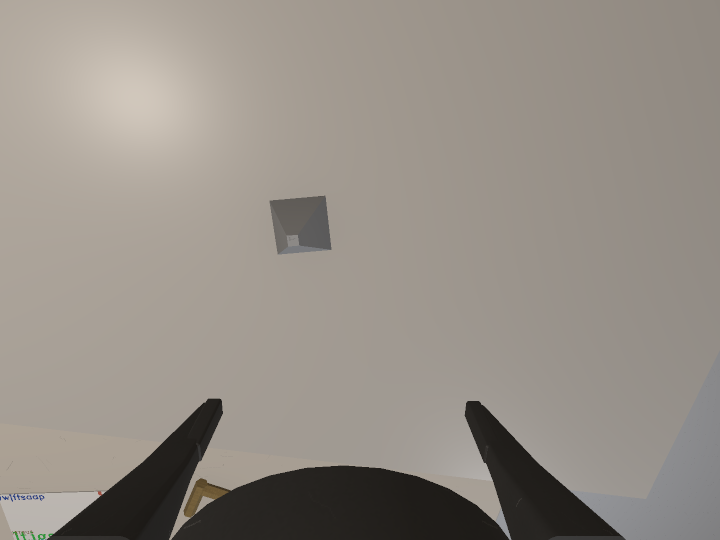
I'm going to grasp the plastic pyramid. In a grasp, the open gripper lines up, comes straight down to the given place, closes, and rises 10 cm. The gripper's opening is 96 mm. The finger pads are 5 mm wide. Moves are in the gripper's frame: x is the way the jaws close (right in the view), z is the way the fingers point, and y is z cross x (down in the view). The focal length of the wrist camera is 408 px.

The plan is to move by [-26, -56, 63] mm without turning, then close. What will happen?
It's held firmly, and lifts cleanly.
